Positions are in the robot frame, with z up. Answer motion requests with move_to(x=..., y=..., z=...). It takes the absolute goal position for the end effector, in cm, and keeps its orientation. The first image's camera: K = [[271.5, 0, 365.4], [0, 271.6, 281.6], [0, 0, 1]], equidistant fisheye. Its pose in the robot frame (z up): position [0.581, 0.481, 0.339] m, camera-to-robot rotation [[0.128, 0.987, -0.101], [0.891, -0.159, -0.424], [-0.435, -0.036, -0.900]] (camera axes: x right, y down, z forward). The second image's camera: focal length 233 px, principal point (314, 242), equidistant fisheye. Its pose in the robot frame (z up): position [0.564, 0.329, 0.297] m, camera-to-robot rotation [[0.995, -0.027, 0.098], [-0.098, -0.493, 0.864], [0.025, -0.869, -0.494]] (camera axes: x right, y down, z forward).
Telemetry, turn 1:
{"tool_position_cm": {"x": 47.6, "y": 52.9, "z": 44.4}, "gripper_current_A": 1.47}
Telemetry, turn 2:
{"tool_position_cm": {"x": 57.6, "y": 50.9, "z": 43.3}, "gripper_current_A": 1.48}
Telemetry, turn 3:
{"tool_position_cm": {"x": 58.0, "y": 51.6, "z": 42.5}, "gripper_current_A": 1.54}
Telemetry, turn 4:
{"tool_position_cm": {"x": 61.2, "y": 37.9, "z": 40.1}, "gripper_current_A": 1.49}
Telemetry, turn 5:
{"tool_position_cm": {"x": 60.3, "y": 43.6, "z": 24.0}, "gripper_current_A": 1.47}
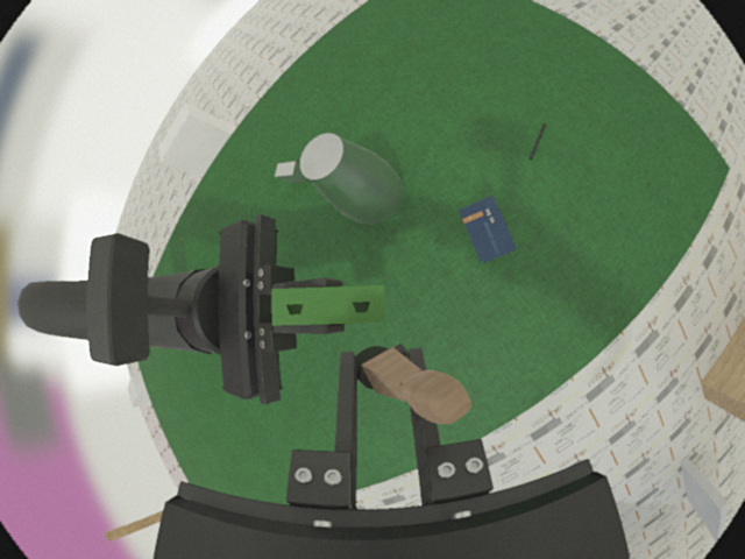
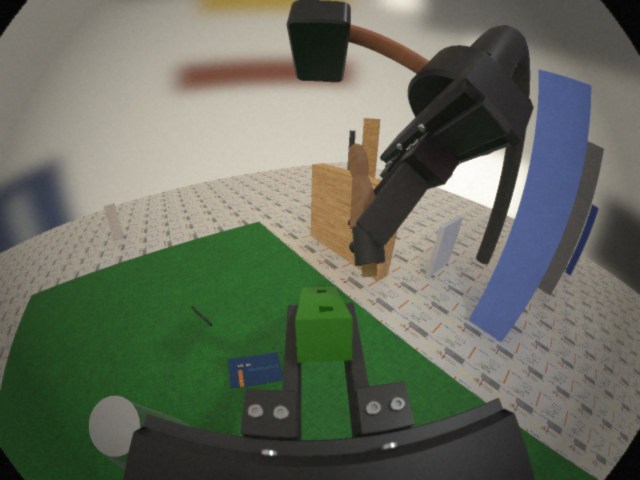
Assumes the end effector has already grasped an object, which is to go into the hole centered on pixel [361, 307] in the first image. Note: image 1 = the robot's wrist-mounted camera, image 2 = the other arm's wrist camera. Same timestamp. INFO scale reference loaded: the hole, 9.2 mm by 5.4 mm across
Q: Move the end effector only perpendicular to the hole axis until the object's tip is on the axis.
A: move_to(x=57.7, y=43.7, z=23.9)
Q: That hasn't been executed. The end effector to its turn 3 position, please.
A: move_to(x=58.0, y=51.6, z=42.5)
